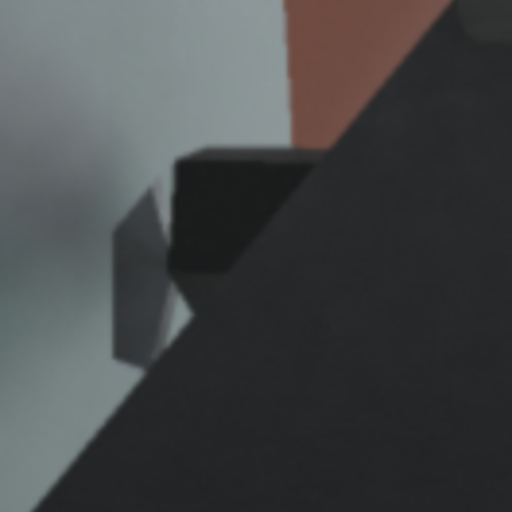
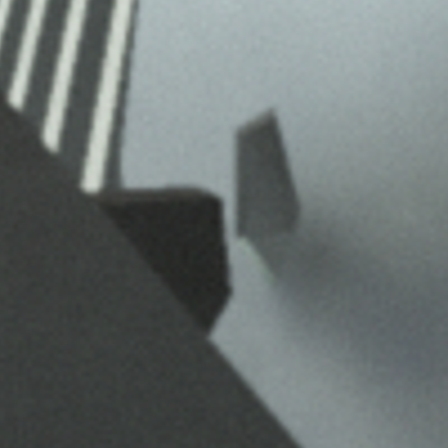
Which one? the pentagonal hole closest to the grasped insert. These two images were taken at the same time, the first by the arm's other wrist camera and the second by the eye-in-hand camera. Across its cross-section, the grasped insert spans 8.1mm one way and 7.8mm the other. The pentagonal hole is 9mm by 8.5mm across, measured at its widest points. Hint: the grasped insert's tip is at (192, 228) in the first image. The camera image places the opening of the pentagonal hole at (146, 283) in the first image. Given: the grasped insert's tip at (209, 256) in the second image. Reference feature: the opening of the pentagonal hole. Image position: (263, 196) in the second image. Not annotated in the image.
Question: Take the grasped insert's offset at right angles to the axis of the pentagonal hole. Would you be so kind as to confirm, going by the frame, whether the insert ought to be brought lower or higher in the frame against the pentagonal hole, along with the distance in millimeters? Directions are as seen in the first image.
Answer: Lower, 3 mm
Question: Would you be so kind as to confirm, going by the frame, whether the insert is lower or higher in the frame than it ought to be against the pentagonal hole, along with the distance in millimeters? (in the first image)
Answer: Higher, 3 mm
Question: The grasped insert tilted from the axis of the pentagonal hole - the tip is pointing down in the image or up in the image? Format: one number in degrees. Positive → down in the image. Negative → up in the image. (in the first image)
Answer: 2.5
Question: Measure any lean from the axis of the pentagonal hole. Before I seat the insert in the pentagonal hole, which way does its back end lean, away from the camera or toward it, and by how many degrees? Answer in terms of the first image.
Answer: Away from the camera, by 2.7 degrees.
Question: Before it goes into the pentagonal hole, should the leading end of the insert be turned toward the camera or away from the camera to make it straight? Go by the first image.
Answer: away
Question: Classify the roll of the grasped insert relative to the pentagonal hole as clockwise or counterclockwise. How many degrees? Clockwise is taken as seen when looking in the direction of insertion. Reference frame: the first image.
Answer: Clockwise, 16.9°
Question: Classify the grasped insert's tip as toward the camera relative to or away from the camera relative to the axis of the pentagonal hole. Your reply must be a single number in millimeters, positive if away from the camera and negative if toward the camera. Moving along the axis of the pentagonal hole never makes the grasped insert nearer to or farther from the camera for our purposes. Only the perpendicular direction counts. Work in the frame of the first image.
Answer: -2
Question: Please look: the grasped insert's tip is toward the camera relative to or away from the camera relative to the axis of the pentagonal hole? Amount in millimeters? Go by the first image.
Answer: Toward, 2 mm
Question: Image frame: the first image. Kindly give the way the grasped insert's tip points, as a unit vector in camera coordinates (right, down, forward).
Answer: [-0.99, -0.02, 0.12]
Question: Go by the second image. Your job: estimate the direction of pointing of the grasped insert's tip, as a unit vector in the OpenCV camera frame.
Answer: [0.99, -0.06, 0.09]
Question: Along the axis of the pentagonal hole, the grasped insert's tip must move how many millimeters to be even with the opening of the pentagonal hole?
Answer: 3 mm
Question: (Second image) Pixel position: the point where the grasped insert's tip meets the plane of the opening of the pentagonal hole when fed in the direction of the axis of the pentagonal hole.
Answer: (258, 252)
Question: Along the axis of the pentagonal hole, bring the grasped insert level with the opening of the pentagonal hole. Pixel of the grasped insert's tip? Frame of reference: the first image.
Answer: (136, 224)
